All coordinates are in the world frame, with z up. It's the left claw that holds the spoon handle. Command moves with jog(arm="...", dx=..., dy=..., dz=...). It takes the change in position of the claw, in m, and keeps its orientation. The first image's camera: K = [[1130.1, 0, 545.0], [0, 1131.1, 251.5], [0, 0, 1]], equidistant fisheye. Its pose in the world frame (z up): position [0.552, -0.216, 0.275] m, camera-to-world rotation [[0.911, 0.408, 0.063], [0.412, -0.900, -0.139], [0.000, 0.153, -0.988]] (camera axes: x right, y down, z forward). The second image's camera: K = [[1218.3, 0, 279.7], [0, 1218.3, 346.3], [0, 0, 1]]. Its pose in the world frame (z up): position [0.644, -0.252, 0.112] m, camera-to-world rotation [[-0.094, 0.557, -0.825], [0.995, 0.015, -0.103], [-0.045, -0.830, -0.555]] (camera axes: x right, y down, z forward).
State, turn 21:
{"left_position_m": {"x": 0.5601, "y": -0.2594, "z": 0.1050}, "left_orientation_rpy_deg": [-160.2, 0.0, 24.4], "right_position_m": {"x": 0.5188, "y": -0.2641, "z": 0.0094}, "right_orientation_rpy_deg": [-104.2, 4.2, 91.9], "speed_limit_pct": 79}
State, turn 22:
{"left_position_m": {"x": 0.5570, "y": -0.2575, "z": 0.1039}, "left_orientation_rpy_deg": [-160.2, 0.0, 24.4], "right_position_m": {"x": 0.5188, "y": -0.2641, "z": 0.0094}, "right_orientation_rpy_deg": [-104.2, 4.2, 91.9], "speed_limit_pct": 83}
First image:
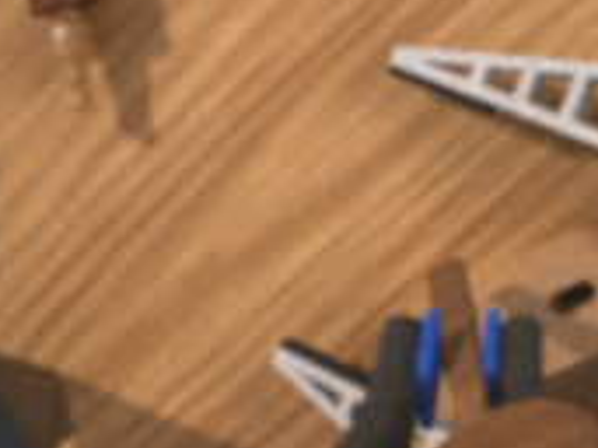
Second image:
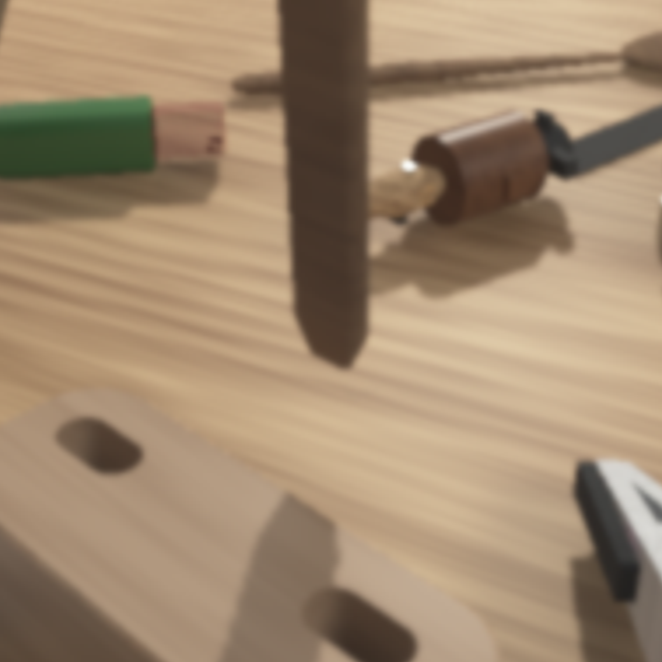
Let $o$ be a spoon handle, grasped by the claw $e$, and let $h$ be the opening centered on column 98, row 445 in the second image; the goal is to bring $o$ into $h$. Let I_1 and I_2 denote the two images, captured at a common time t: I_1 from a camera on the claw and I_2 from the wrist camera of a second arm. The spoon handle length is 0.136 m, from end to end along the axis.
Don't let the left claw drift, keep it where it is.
jog(arm="left", dx=0.0000, dy=0.0000, dz=0.0000)
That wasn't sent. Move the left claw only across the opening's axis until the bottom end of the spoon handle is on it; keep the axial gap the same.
jog(arm="left", dx=0.0053, dy=-0.0223, dz=0.0000)
